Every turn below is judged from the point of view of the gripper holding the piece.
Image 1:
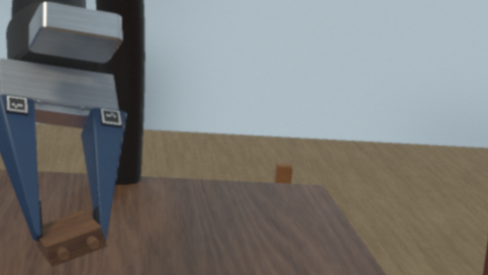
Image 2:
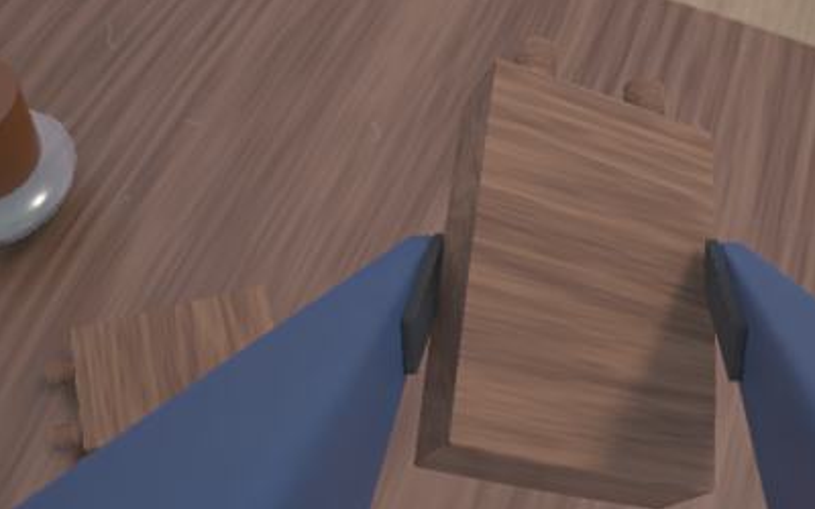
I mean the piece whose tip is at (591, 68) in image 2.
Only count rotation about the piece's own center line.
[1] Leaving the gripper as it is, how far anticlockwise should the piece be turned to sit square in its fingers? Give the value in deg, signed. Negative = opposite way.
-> 26
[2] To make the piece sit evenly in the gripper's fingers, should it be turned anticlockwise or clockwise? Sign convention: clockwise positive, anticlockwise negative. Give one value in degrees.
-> -26
